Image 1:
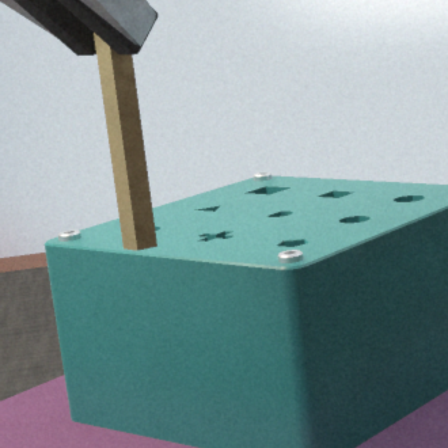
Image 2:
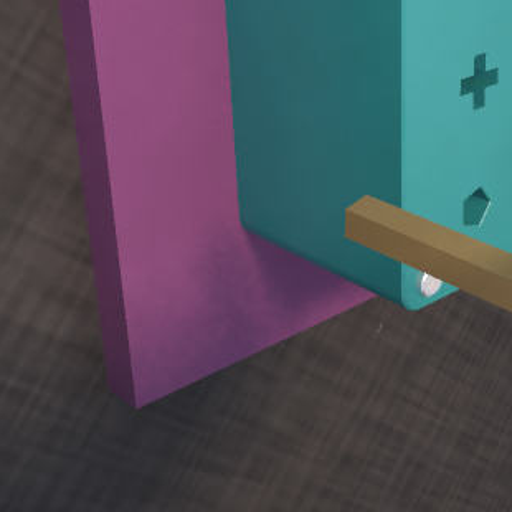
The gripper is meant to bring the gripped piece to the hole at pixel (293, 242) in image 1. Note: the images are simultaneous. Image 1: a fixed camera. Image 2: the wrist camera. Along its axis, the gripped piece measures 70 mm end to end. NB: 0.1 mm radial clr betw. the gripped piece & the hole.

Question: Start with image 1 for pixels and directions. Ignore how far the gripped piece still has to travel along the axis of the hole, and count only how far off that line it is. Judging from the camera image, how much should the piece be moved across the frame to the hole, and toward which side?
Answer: 32 mm toward the right

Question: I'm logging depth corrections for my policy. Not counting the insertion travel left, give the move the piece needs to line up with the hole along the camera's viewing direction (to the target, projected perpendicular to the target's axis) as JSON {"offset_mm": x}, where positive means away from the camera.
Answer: {"offset_mm": 17}

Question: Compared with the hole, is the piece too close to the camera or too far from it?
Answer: Too close
